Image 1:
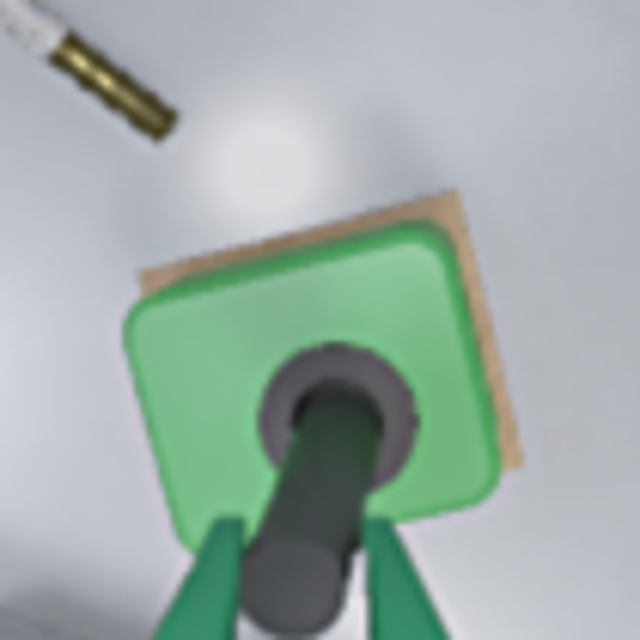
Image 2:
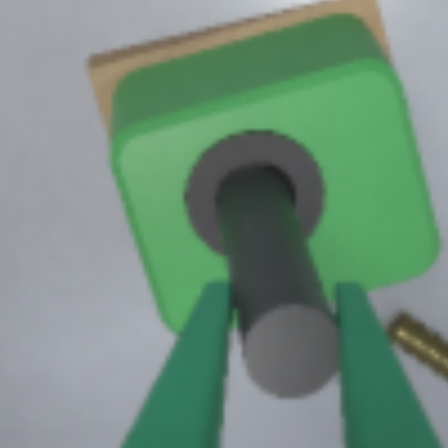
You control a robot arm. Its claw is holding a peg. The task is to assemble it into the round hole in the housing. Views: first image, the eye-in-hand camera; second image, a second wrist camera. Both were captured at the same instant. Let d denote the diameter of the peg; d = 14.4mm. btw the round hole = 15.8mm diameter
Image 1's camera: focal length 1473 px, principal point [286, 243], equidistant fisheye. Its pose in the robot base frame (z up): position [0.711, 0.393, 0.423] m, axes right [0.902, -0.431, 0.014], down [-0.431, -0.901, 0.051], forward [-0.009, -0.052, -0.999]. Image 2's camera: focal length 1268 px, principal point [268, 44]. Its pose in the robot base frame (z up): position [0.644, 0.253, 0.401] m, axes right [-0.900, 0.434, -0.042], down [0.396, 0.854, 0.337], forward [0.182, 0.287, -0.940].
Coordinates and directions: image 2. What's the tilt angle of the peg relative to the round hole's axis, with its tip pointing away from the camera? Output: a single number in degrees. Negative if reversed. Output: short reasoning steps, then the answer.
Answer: Tip at [253, 202]
50 mm back along its center line: [281, 308]
If it were straight, that would be at [282, 337]
The difference has a component of 27.3 px nearer to the camera
At about 5.7 px/mm, that's 27.3 / 5.7 = 4.8 mm
Its rear end leans asin(4.8 / 50) = 6° that way, so its tip points further from the camera
Final answer: +6
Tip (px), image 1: [340, 432]
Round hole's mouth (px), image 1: [337, 423]
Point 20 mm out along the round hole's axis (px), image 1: [324, 450]
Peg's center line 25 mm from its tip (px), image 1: [324, 482]
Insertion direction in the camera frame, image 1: [0.13, -0.09, 0.99]
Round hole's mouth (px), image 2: [255, 199]
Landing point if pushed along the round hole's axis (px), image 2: [251, 195]
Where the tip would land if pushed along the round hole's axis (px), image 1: [341, 428]

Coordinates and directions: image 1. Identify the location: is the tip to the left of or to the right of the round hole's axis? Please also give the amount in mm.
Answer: Right, 0.8 mm
